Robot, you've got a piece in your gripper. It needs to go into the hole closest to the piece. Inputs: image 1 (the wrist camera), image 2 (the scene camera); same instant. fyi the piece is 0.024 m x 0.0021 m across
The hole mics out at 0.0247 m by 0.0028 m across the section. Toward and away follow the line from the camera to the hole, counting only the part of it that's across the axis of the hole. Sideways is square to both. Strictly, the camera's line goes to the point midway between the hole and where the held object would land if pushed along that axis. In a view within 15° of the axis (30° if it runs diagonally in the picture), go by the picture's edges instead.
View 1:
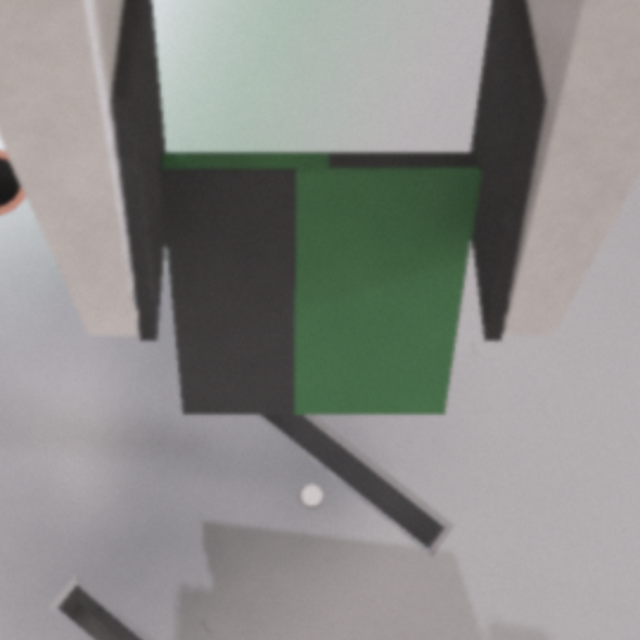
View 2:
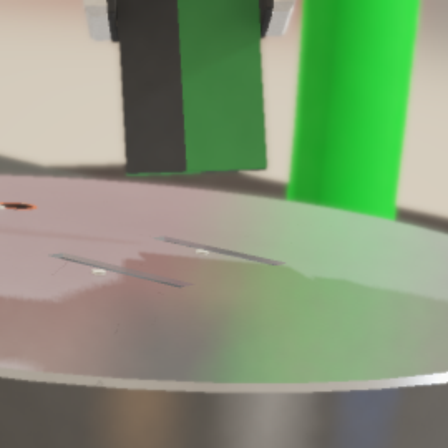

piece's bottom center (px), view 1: (313, 406)
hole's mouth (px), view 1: (340, 459)
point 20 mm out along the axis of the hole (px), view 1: (376, 404)
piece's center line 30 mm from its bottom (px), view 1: (319, 178)
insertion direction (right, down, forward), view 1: [-0.12, 0.40, 0.91]
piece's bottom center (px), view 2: (197, 172)
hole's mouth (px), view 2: (217, 250)
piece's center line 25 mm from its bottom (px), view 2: (189, 25)
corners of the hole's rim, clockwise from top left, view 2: (155, 238), (164, 236), (283, 262), (274, 264)
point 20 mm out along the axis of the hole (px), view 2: (227, 132)
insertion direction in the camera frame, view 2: [-0.10, 0.95, 0.31]
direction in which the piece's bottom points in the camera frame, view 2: [0.06, 1.00, 0.00]
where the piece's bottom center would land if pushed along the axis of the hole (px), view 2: (191, 246)
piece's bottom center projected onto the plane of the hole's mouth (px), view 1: (295, 441)
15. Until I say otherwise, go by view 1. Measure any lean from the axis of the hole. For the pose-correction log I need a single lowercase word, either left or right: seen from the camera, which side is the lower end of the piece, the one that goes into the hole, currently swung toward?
right
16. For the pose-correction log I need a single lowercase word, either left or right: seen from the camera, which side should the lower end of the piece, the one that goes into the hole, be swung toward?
left
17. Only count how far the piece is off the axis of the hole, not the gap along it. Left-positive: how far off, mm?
4.7 mm
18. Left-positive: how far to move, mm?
-4.7 mm
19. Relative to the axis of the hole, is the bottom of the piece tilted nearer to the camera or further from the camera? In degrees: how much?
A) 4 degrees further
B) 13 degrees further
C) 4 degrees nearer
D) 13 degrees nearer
D
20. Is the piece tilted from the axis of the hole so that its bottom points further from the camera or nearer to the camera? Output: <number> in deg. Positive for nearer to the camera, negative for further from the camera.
13
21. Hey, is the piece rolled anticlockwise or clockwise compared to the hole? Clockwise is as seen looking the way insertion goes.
anticlockwise
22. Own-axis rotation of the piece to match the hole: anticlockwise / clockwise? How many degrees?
clockwise, 37 degrees
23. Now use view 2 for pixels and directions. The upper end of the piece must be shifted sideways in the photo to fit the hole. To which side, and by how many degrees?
Right, 8°
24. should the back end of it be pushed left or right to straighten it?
right
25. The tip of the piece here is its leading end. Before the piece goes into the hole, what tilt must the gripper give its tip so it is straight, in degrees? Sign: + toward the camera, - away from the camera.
-19°
